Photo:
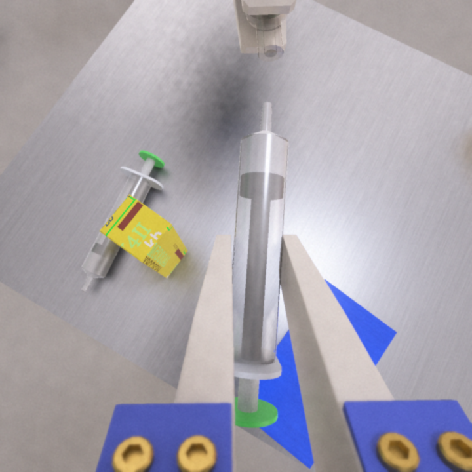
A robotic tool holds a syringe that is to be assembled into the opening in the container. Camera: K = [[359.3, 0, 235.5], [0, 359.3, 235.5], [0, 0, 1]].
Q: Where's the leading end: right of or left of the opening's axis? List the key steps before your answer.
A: Leading end at [267, 104], opening at [270, 53]
Gap along the axis ≈ 18.4 mm
Pushed straight in, it lands at [263, 51]
Its miss has a component of 7.2 px left
Scale that way ≈ 3.07 px/mm
Offset = 7.2 / 3.07 = 2.3 mm
=> left

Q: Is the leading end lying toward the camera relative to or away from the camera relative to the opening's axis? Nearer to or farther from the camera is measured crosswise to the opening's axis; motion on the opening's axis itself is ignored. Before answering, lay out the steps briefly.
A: Leading end at [267, 104], opening at [270, 53]
Gap along the axis ≈ 18.4 mm
Pushed straight in, it lands at [263, 51]
Its miss has a component of 2.8 px toward the camera
Scale that way ≈ 1.97 px/mm
Offset = 2.8 / 1.97 = 1.4 mm
=> toward

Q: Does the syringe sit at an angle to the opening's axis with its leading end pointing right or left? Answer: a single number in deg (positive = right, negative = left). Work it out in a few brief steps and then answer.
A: Leading end at [267, 104]
50 mm back along its center line: [257, 260]
If it were straight, that would be at [278, 259]
The difference has a component of 22.2 px left
At about 3.3 px/mm, that's 22.2 / 3.3 = 6.7 mm
Its back end leans asin(6.7 / 50) = 8° that way, so its leading end points right
=> 8

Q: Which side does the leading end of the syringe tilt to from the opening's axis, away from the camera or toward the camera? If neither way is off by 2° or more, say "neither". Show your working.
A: If it were straight, the syringe would be seen about 61° from end-on
It's seen about 66° from end-on
Its back end leans 66 - 61 = 5° away from the camera, so its leading end points toward the camera
=> toward

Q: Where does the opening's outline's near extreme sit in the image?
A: [270, 49]

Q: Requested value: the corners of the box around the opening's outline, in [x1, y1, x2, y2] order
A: [264, 49, 276, 57]

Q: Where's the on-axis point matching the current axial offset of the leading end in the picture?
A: [274, 105]
